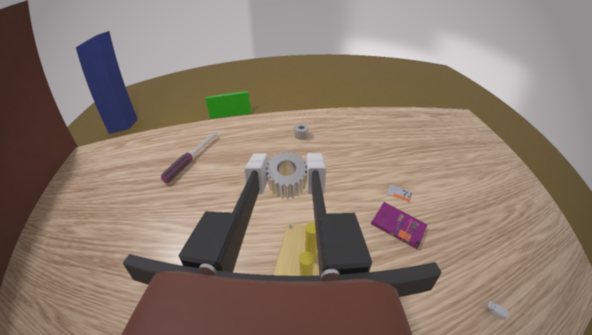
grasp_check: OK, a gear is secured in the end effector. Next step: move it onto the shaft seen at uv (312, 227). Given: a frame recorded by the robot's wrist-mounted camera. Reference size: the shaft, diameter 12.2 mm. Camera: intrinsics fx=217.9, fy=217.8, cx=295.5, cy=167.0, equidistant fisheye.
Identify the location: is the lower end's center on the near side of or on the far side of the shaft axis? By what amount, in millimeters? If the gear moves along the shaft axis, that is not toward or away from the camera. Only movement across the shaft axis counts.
Far side, 5 mm
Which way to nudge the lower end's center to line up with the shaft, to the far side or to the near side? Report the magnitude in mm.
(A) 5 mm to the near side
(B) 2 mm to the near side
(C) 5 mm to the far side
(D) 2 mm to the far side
A
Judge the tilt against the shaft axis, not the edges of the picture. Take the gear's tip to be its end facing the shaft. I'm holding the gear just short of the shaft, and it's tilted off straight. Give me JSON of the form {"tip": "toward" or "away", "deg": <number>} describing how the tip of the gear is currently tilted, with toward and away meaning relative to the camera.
{"tip": "away", "deg": 13.2}
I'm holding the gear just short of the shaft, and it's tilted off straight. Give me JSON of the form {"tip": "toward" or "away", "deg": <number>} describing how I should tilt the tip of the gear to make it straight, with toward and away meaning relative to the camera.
{"tip": "toward", "deg": 13.2}
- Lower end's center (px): (287,182)
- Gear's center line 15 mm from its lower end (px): (286,170)
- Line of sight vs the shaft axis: 32.0°
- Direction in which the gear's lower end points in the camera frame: [-0.01, 0.57, 0.82]
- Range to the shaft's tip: 19.5 cm
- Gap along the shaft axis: 53 mm
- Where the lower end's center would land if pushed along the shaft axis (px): (290,223)
